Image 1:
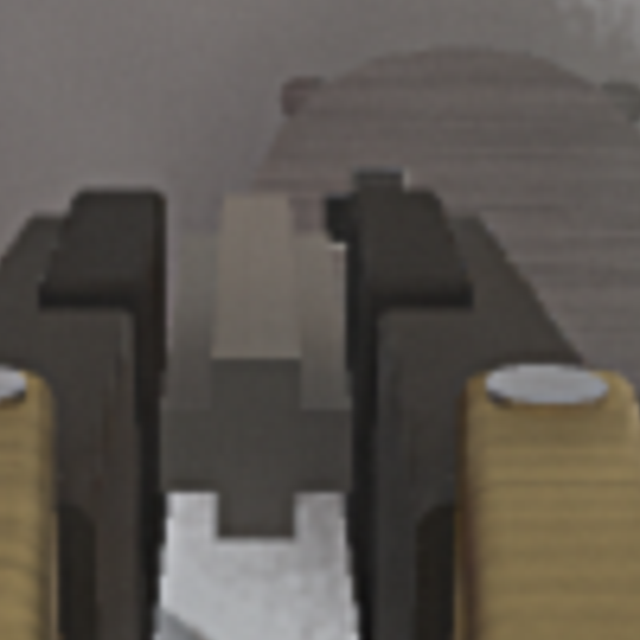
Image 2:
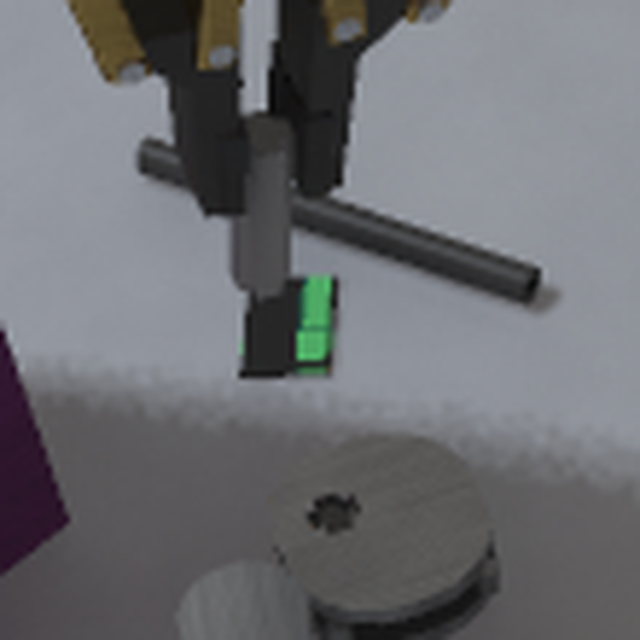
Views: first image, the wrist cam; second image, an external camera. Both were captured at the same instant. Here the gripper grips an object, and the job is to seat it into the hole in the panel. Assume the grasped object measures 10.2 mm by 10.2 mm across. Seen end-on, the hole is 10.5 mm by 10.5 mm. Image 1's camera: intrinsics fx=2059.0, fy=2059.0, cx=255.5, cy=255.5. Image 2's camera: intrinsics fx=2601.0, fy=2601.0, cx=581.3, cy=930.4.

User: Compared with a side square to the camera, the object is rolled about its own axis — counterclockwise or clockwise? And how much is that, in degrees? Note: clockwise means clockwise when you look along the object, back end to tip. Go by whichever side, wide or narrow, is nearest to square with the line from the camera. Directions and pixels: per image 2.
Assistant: Hard to tell from this view: somewhere between 14° counterclockwise and 52° counterclockwise. I'd look again from closer, or from another side.

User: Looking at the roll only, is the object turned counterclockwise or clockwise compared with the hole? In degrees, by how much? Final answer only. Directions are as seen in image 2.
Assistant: 0°

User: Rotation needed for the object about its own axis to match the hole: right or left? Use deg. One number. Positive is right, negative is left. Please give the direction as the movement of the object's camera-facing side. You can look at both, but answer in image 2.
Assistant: 0

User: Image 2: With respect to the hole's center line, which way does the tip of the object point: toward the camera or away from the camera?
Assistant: away

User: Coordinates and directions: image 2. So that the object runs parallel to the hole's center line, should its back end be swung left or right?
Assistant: left

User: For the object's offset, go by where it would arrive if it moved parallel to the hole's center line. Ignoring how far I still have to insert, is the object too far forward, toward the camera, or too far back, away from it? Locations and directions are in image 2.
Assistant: It's too far back.

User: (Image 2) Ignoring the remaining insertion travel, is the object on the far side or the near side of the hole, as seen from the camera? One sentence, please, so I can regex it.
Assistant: It is on the far side.
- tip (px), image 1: [256, 266]
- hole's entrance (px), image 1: [377, 222]
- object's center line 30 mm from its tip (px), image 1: [256, 403]
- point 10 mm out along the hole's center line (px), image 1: [369, 230]
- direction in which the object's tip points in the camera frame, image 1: [0.00, -0.26, 0.97]
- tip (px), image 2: [260, 276]
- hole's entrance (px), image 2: [332, 512]
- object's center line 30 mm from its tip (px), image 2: [262, 164]
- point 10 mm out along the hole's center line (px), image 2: [325, 479]
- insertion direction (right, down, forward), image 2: [0.06, 0.53, 0.85]
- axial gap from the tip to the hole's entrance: 66.4 mm
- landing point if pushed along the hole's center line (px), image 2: [312, 510]
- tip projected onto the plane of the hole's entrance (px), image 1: [341, 199]
